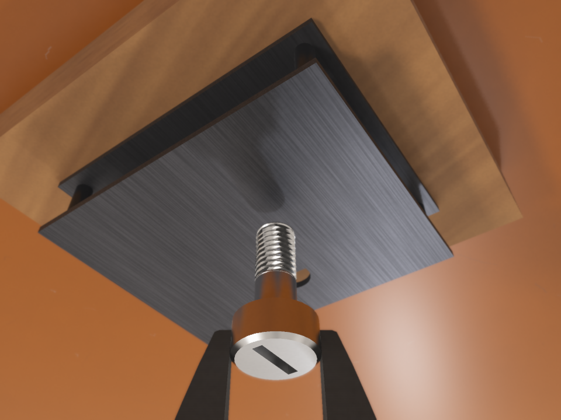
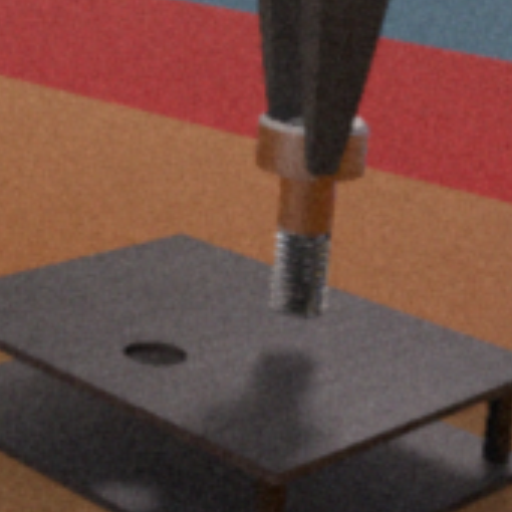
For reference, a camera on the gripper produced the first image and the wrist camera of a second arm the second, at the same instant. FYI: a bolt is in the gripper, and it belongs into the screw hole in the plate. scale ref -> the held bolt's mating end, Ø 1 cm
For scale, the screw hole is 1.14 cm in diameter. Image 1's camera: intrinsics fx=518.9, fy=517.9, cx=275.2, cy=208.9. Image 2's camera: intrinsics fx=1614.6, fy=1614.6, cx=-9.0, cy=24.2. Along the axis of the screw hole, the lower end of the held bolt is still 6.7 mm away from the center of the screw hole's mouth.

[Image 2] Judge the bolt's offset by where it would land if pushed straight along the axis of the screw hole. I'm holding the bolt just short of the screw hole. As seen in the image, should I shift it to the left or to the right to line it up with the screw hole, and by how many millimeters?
To the left, 24.2 mm

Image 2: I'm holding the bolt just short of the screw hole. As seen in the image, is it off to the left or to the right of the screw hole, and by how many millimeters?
To the right, 24.2 mm

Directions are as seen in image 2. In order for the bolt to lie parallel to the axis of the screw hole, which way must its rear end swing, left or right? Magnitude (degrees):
0°

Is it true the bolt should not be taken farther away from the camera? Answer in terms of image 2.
Yes

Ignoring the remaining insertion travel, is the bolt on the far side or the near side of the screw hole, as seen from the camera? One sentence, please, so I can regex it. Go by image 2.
It is on the far side.

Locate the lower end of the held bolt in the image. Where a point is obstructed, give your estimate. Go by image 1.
(275, 234)

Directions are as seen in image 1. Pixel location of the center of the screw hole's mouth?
(291, 276)

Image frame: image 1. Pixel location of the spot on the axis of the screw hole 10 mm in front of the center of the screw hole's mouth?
(292, 304)

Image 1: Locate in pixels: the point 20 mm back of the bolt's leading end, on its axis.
(275, 299)

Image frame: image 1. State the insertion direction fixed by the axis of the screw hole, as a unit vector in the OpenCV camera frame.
[0.00, -0.71, 0.71]

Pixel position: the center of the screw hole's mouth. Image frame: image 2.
(155, 353)

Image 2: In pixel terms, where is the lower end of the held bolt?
(297, 309)

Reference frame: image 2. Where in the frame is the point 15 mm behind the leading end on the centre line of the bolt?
(304, 228)

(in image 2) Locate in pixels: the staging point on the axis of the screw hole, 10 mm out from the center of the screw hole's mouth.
(158, 298)

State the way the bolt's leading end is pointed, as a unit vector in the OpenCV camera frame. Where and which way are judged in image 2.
[-0.05, 0.98, 0.18]

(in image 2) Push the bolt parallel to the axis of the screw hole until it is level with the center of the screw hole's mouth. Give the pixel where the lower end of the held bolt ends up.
(294, 344)

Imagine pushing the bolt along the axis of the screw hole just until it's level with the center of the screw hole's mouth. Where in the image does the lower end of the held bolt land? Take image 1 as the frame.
(275, 215)
